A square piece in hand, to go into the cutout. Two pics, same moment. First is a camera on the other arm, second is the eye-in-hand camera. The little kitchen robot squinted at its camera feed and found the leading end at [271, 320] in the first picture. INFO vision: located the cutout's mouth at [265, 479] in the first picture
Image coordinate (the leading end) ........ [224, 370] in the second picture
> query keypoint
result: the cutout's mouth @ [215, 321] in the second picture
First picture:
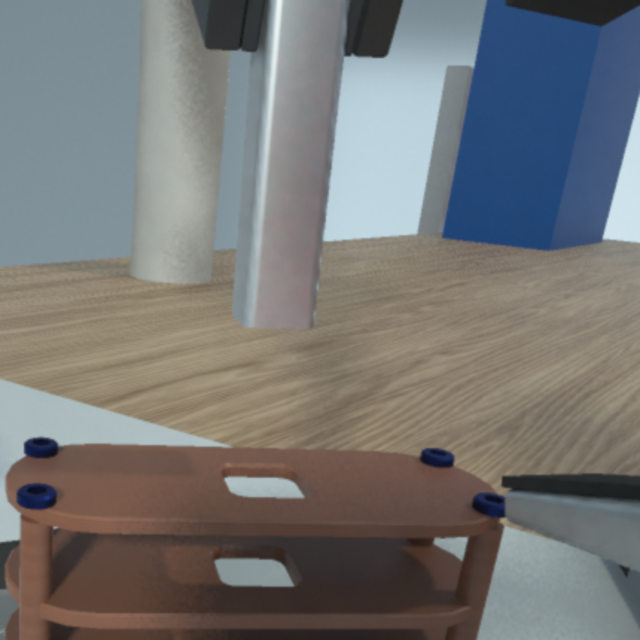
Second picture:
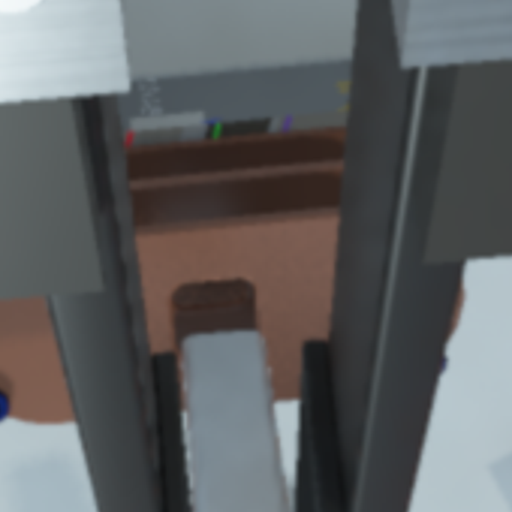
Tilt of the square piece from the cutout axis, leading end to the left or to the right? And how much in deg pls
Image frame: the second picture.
2 degrees right

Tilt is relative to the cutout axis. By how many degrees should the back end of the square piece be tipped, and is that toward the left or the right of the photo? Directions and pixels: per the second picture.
2°, toward the right.

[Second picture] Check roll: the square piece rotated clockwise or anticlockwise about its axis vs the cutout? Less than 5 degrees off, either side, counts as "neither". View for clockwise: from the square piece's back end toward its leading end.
neither

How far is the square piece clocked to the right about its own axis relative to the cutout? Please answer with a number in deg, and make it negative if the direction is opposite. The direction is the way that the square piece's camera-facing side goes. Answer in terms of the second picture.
0

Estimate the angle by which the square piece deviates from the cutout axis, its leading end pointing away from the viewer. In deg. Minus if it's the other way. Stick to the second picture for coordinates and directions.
0

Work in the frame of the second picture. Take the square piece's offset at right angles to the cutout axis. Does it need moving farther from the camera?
Yes.

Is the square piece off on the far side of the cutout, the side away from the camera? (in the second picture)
No
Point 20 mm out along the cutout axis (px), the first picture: [279, 364]
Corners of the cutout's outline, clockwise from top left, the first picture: [219, 463], [293, 465], [315, 496], [234, 494]
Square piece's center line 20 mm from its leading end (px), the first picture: [283, 193]
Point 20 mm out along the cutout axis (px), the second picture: [226, 388]
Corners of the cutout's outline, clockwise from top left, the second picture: [170, 286], [255, 277], [258, 355], [177, 363]
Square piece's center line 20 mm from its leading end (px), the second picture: [233, 450]
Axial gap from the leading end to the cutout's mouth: 25.9 mm
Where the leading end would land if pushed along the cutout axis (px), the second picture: [210, 284]
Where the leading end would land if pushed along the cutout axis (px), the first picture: [254, 464]
